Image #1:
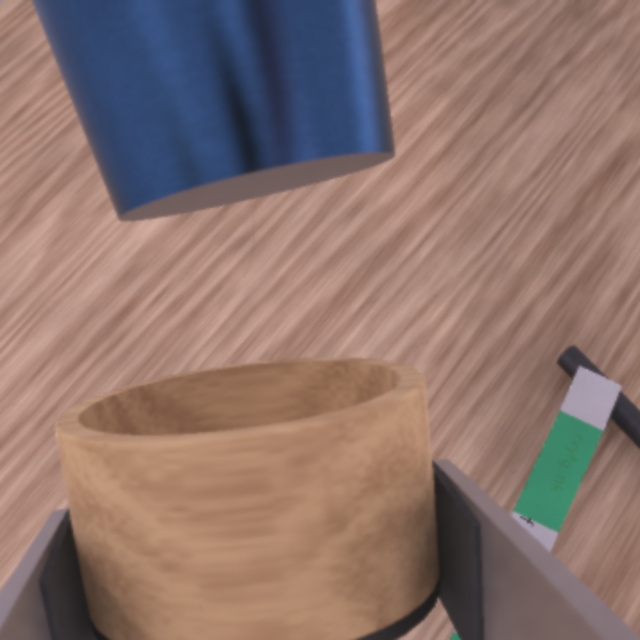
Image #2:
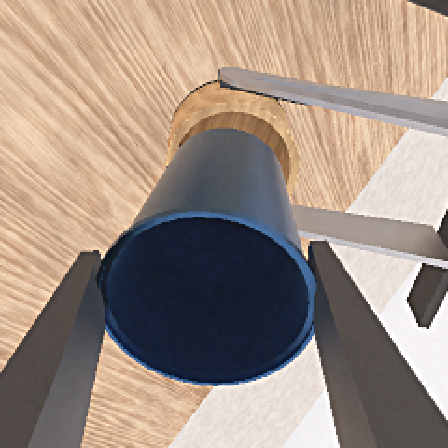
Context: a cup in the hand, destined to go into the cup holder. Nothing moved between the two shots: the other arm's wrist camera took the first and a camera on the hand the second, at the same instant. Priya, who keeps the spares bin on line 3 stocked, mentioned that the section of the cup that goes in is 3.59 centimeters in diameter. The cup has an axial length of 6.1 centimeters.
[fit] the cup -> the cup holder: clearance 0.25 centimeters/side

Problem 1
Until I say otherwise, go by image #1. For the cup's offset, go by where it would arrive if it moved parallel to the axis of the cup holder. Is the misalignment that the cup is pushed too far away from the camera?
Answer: Yes
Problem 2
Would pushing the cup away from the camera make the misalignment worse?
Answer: Yes
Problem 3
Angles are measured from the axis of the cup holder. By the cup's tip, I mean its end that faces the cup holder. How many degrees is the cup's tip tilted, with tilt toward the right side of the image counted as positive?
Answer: 6°
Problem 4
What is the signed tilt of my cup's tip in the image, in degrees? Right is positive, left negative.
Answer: 6°
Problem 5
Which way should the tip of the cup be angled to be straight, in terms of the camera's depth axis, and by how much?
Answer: Away from the camera, 4°
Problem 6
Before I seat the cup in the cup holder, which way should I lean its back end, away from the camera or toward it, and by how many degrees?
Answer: Toward the camera, by 4 degrees.
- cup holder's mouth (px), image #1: (238, 392)
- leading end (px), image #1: (257, 186)
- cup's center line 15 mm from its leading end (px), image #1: (228, 75)
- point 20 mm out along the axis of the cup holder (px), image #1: (217, 235)
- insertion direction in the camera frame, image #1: [0.14, 0.94, 0.32]
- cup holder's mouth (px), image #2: (232, 169)
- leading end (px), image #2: (226, 181)
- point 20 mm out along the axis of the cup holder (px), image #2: (234, 193)
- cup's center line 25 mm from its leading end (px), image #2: (219, 225)
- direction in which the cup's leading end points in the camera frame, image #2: [0.05, -0.63, 0.77]
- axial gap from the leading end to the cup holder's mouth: 25.4 mm
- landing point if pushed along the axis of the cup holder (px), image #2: (224, 151)
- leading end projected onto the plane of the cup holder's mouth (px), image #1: (282, 381)
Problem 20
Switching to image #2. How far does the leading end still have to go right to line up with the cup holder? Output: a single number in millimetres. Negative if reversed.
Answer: 2.4
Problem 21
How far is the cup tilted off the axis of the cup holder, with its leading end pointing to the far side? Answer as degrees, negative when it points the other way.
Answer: -4
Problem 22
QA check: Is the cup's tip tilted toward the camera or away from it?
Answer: The tip is tilted 4° toward the camera.
